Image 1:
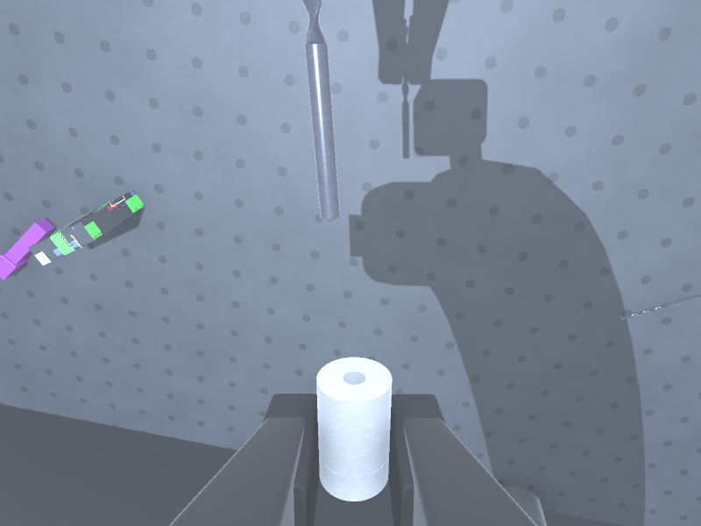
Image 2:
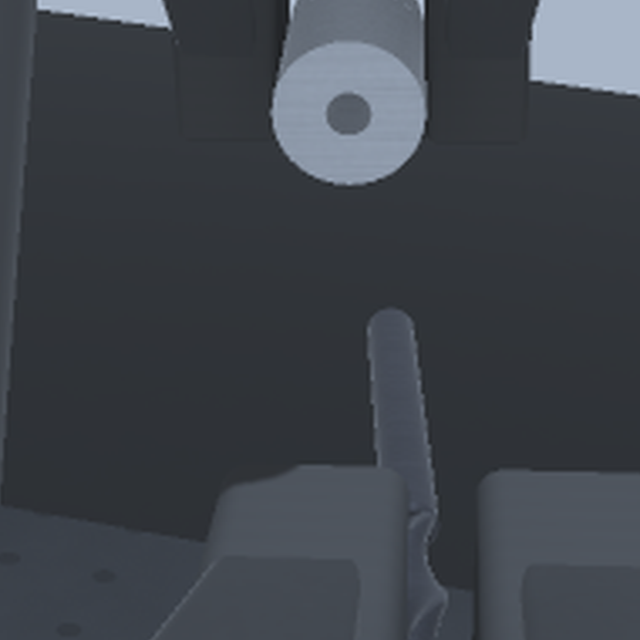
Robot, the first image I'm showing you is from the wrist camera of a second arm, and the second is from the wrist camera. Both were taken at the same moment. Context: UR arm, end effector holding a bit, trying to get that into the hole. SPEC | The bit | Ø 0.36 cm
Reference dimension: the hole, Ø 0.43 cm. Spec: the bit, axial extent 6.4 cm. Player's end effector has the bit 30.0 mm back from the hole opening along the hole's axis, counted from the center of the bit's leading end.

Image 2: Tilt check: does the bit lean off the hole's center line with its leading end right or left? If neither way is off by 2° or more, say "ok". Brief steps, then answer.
Leading end at (390,327)
30 mm back along its center line: (412,542)
If it were straight, that would be at (382,570)
The difference has a component of 27.4 px right
At about 16.18 px/mm, that's 27.4 / 16.18 = 1.7 mm
Its tail end leans asin(1.7 / 30) = 3° that way, so its leading end points left
Final answer: left

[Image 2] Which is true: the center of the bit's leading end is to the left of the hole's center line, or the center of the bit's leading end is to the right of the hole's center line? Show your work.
Leading end at (390,327), hole at (348,114)
Gap along the axis ≈ 30.0 mm
Pushed straight in, it lands at (394,169)
Its miss has a component of 49.6 px right
Scale that way ≈ 10.55 px/mm
Offset = 49.6 / 10.55 = 4.7 mm
Final answer: right

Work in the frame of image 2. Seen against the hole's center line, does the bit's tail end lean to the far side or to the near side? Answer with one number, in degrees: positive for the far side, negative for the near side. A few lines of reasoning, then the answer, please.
If it were straight, the bit would be seen about 29° from end-on
It's seen about 26° from end-on
Its tail end leans 29 - 26 = 3° to the near side, so its leading end points to the far side
Final answer: -3

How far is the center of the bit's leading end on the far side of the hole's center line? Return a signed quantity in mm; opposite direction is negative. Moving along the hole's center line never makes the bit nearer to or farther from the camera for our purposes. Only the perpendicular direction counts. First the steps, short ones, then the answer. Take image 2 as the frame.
Image 2: leading end at (390,327), hole at (348,114)
Image 1: leading end at (330,218), hole at (354,377)
Let g be the gap along the axis, d the offset away from image 2's camera, and s the offset to the right in image 2
s ≈ 4.7 mm
In image 2 it looks 16.3 mm out along the axis: 0.38 g + 0.92 d - 0.03 s = 16.3
In image 1 it looks 27.8 mm out along the axis: 0.82 g + 0.57 d + 0.03 s = 27.8
Solving: g = 29.9 mm, d = 5.5 mm
Final answer: 5.5
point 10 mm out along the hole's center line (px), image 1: (354,332)
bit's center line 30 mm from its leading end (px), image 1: (315,31)
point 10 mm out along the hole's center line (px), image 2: (344,157)
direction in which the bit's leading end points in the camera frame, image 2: [-0.06, -0.24, 0.97]
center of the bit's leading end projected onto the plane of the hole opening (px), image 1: (332,361)

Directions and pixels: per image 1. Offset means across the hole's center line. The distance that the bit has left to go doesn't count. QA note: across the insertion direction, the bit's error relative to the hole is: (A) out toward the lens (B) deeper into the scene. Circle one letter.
B

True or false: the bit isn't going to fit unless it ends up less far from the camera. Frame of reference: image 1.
True

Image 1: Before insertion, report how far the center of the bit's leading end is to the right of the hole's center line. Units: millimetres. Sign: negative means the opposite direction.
-4.2

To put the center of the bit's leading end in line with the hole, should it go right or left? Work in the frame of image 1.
right

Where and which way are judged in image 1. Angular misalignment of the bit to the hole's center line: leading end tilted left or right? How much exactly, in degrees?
right, 4°

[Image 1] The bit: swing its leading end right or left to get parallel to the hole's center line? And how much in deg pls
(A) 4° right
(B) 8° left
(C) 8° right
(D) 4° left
D
